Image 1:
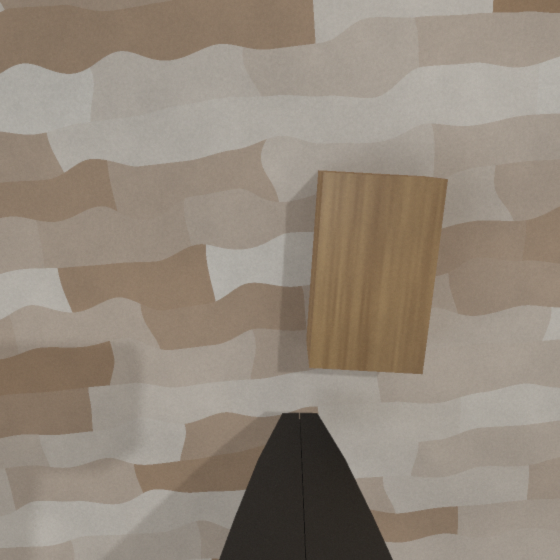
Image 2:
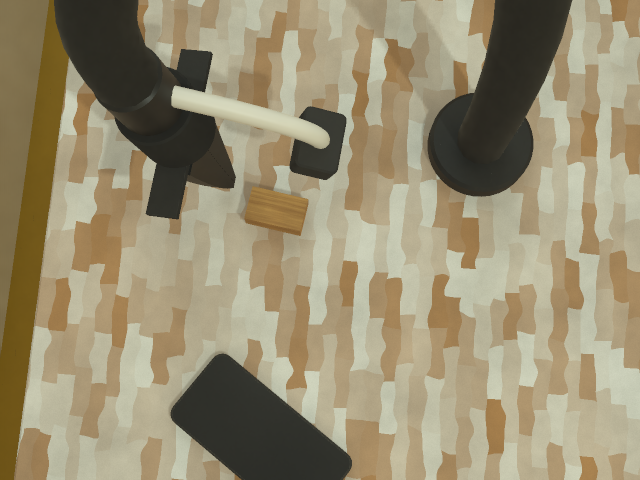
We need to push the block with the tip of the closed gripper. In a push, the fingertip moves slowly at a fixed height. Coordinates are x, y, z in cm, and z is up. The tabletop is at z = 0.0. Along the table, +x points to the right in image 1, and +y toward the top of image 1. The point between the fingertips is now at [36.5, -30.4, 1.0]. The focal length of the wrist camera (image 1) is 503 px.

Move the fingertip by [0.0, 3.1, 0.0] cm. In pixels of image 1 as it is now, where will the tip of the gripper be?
[299, 325]

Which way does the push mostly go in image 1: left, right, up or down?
up

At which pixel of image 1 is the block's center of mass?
[368, 269]

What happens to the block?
It slides, and turns clockwise by about 15° (seen from above).
